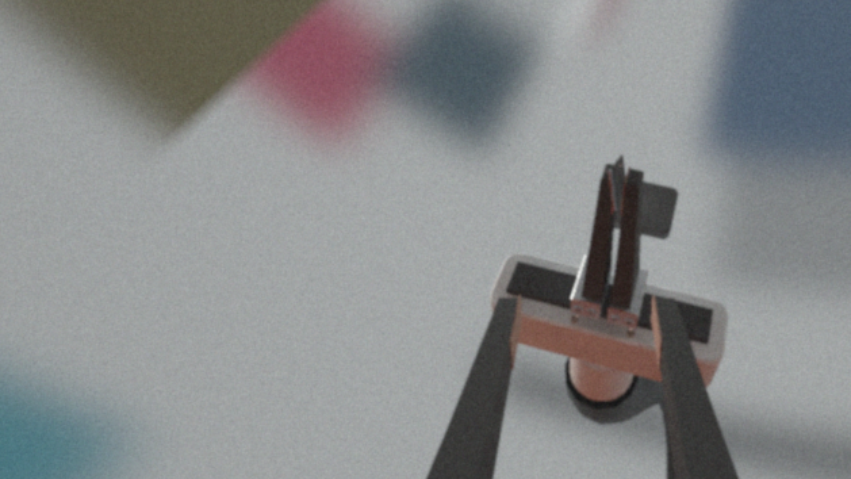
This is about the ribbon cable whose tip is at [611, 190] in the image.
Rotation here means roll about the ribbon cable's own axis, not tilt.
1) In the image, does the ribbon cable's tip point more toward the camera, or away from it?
Toward
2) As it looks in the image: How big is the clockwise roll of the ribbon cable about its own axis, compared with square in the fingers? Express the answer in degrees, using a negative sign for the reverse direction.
-18
